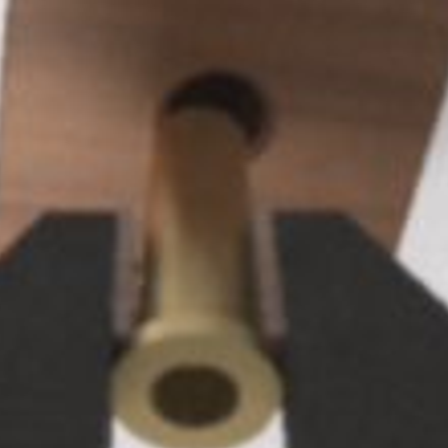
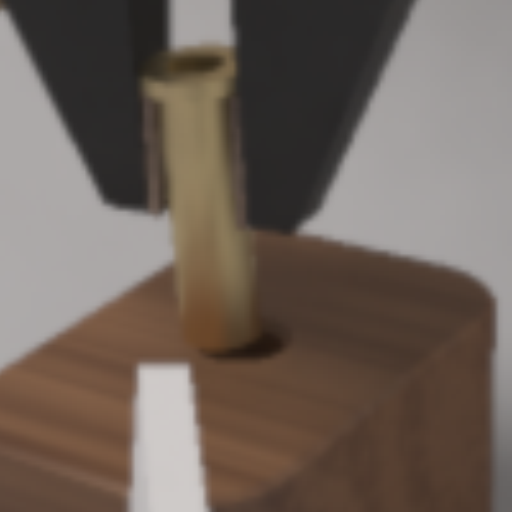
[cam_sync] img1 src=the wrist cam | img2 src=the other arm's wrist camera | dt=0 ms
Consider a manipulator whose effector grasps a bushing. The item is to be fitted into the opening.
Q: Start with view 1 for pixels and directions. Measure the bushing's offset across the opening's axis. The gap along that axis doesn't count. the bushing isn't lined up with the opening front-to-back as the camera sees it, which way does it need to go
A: forward, toward the camera

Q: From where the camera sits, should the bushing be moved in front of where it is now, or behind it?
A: in front

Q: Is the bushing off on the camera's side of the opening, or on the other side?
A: the other side

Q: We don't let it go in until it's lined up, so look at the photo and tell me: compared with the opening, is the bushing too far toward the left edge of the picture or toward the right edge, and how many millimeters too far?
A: Toward the left edge, 1.8 mm

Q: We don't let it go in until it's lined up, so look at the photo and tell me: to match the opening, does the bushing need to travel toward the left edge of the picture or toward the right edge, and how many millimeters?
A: Toward the right edge, 1.8 mm

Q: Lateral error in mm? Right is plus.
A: -1.8 mm

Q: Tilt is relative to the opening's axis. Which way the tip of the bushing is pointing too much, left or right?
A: It points too much to the right.
